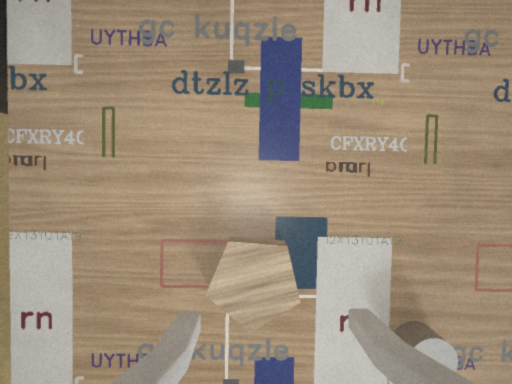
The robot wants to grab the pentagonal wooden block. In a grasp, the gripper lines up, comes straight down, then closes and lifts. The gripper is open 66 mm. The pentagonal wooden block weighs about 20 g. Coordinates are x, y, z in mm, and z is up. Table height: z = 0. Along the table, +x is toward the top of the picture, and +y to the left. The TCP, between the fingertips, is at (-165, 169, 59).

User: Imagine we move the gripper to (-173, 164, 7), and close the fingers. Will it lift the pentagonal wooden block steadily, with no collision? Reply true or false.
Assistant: false

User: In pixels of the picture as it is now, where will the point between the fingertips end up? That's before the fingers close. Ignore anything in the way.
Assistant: (275, 294)

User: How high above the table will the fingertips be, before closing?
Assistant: 7 mm
